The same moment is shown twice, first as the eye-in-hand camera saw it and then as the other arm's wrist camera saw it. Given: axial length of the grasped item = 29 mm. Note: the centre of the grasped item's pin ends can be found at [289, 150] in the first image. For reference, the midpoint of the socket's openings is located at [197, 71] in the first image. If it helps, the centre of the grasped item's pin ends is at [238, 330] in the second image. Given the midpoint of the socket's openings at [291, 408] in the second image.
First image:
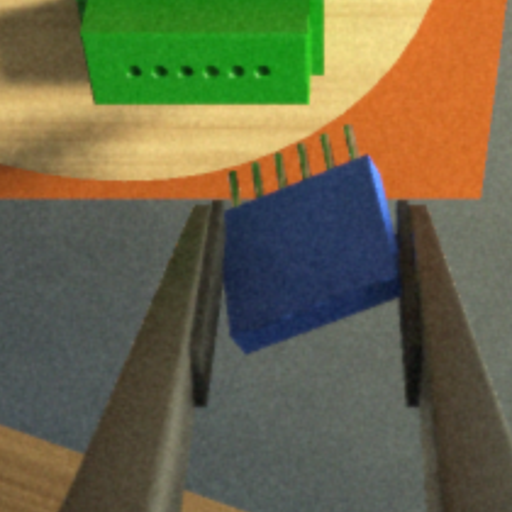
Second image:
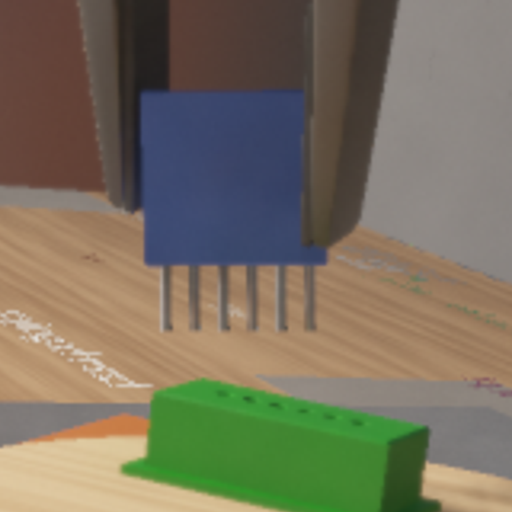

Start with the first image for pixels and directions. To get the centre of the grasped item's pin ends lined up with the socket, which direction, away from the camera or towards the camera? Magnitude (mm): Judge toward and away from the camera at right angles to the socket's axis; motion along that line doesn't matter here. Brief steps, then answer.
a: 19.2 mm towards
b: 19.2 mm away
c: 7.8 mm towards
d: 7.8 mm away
The first image: tip at [289, 150], socket at [197, 71]
The second image: tip at [238, 330], socket at [291, 408]
Let g be the gap along the axis, d the offset away from the first image's camera, and s the offset to the right in the first image
s ≈ 13.4 mm
In the first image it looks 9.1 mm out along the axis: 0.65 g + 0.76 d - 0.05 s = 9.1
In the second image it looks 8.5 mm out along the axis: 0.98 g + 0.18 d + 0.1 s = 8.5
Solving: g = 5.9 mm, d = 7.8 mm
Answer: c
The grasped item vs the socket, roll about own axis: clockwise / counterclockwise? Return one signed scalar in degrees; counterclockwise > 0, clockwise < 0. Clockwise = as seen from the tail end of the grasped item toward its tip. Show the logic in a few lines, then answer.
Across its tip, its midline runs from [229, 175] to [351, 126]
Matched to the socket, that would run from [222, 158] to [355, 143]
So it's rolled about 22° counterclockwise
Answer: 22
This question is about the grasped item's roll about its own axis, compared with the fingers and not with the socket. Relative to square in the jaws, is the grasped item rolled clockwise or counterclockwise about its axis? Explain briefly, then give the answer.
Across its tip, its midline runs from [229, 175] to [351, 126]
Square in the fingers, that would run from [222, 158] to [355, 143]
So it's rolled about 22° counterclockwise
Answer: counterclockwise
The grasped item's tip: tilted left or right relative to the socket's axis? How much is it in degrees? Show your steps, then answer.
Tip at [289, 150]
20 mm back along its center line: [309, 261]
If it were straight, that would be at [285, 261]
The difference has a component of 24.4 px right
At about 7.93 px/mm, that's 24.4 / 7.93 = 3.1 mm
Its tail end leans asin(3.1 / 20) = 9° that way, so its tip points left
Answer: 9° left
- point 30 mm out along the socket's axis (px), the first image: [176, 237]
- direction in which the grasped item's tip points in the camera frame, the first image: [-0.15, -0.71, 0.68]
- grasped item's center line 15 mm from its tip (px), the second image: [236, 206]
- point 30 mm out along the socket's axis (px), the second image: [323, 152]
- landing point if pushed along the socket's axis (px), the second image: [232, 378]
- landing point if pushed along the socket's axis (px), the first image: [290, 121]
